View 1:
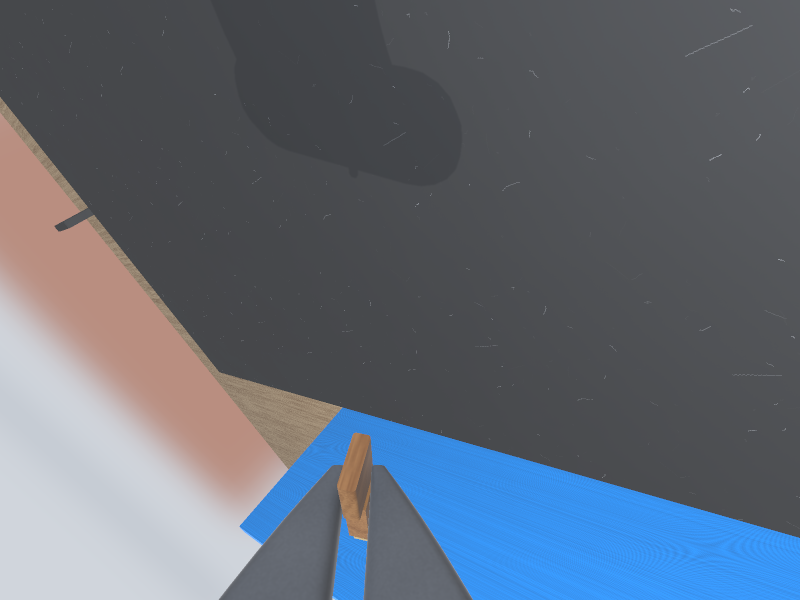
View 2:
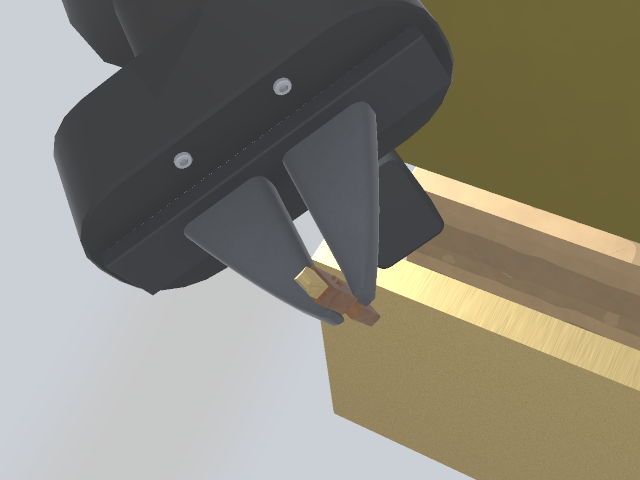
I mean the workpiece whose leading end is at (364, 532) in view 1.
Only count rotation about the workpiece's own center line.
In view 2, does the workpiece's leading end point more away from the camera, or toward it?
toward
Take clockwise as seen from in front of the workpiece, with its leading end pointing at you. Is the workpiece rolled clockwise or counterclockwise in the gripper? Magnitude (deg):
counterclockwise, 12°
